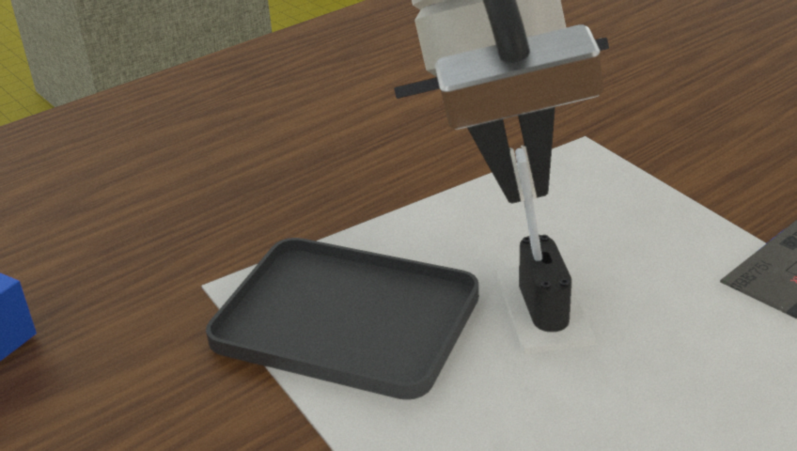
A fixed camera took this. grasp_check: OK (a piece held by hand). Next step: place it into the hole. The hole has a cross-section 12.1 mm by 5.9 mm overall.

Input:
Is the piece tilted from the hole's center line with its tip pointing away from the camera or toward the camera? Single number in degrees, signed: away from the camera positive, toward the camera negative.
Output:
14
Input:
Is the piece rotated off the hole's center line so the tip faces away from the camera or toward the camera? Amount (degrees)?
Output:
Away, 14°
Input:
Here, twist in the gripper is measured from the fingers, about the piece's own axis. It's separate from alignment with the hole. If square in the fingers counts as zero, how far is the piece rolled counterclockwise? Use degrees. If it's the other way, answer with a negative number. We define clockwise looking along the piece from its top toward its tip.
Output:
0
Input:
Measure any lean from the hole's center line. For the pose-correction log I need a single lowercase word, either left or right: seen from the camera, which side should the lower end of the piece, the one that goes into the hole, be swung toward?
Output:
left
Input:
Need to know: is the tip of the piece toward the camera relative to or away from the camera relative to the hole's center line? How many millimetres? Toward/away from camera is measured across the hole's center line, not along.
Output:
Away, 1 mm
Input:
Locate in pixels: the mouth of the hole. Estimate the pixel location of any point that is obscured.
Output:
[545, 257]
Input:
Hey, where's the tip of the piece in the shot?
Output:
[537, 254]
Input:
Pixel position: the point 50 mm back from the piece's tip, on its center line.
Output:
[527, 194]
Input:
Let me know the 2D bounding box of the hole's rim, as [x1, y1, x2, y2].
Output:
[539, 251, 552, 263]
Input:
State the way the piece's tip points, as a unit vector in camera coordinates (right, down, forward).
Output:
[0.20, 0.66, 0.73]
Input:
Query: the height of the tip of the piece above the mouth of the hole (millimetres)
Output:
1 mm
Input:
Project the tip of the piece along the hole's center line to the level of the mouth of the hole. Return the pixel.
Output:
[537, 256]
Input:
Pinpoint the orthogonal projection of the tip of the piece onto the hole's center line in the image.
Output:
[545, 256]
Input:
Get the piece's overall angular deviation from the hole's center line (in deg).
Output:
16°
